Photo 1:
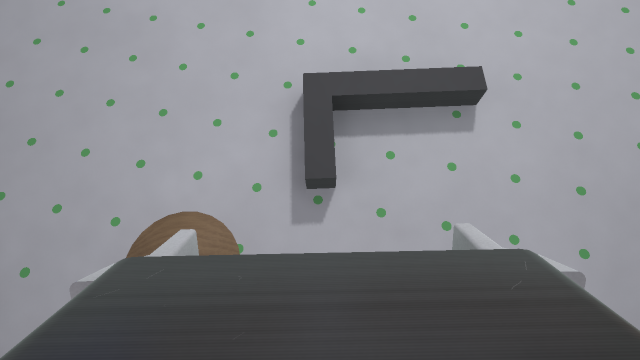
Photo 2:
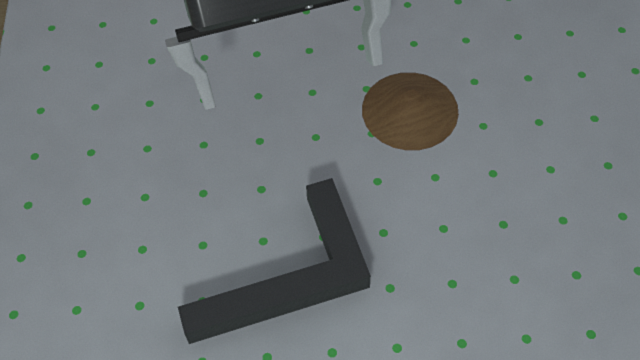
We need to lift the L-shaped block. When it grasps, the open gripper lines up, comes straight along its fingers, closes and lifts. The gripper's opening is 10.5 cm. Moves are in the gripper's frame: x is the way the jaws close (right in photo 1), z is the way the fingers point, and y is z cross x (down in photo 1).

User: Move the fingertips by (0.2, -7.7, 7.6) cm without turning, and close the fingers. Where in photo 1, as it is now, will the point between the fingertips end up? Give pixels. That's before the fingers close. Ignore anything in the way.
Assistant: (324, 64)

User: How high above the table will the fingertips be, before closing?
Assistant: 4.9 cm

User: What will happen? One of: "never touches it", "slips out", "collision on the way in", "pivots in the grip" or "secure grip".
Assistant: never touches it
